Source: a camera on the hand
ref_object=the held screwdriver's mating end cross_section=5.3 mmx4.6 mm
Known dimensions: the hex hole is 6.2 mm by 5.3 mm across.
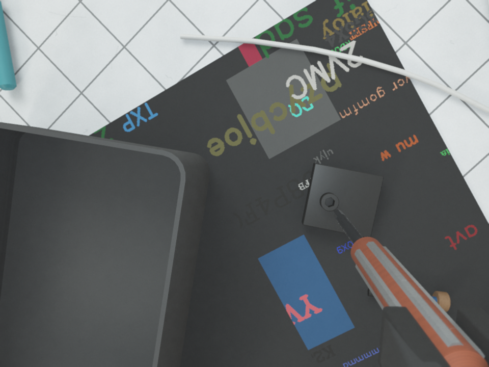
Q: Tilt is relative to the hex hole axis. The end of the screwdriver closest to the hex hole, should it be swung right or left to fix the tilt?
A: It should be swung right.
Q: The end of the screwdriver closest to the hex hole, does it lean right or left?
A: It leans left.
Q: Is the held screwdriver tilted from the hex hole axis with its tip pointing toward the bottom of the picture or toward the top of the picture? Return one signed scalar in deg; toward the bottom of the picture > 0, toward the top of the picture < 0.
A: -9.3
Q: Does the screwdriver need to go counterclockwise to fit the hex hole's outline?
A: No
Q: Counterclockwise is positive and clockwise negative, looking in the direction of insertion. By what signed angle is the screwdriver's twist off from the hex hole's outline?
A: +10.0°
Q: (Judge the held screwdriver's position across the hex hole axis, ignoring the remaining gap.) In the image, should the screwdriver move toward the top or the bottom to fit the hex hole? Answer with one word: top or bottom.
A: top
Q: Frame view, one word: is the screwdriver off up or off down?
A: down
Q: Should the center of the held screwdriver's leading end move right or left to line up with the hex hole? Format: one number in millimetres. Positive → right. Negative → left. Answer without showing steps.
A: -0.9
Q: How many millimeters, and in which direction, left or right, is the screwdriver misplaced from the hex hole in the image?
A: 0.9 mm, right
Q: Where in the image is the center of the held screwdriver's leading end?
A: (337, 213)
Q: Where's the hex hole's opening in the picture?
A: (329, 202)
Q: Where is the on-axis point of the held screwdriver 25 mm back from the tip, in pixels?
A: (348, 228)
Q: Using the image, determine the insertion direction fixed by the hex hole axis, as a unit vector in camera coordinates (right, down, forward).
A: [0.09, -0.06, 0.99]
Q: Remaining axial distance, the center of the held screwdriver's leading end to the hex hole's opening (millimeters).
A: Hard to tell from nearly end-on: roughly 8 to 33 mm. A look from the side would help.
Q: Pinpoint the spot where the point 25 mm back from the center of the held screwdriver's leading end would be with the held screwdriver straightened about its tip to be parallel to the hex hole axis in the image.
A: (344, 220)
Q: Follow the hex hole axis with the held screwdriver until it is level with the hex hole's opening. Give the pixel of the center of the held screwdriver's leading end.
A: (331, 208)
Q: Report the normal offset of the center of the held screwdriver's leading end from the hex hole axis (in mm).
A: 3.6
